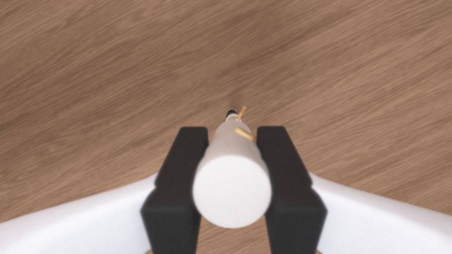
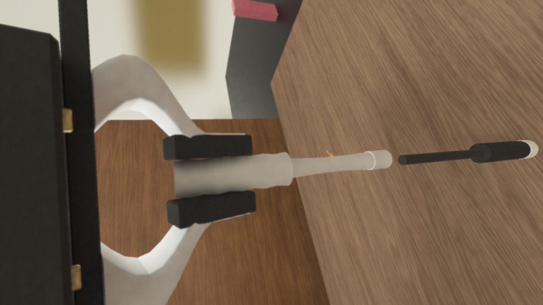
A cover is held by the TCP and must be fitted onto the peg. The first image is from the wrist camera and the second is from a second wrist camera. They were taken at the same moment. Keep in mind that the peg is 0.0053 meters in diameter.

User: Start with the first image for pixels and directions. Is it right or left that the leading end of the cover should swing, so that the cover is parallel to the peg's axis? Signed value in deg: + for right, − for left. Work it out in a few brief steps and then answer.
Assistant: Leading end at (233, 120)
50 mm back along its center line: (233, 134)
If it were straight, that would be at (234, 132)
The difference has a component of 1.1 px left
At about 2.34 px/mm, that's 1.1 / 2.34 = 0.5 mm
Its rear end leans asin(0.5 / 50) = 1° that way, so its leading end points right
=> -1

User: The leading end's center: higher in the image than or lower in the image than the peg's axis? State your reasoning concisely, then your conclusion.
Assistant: Leading end at (233, 120), peg at (232, 124)
Gap along the axis ≈ 7.1 mm
Pushed straight on, it lands at (233, 119)
Its miss has a component of 5.7 px up in the image
Scale that way ≈ 1.4 px/mm
Offset = 5.7 / 1.4 = 4.1 mm
=> Higher

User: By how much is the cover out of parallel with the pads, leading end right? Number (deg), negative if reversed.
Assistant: 1

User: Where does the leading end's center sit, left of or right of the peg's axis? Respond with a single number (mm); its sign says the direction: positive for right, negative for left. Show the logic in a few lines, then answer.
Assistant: Leading end at (233, 120), peg at (232, 124)
Gap along the axis ≈ 7.1 mm
Pushed straight on, it lands at (233, 119)
Its miss has a component of 1.4 px right
Scale that way ≈ 1.41 px/mm
Offset = 1.4 / 1.41 = 1.0 mm
=> 1.0

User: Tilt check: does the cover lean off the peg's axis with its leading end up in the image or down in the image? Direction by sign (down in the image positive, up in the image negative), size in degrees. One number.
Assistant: -1
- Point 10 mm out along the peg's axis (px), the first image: (232, 126)
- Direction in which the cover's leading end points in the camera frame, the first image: [0.03, -0.17, 0.98]
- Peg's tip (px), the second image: (402, 160)
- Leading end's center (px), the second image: (385, 159)
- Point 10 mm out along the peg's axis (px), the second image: (387, 161)
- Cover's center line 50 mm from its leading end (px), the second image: (300, 167)
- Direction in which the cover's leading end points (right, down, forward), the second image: [0.93, -0.07, 0.36]
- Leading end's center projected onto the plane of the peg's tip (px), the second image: (395, 158)
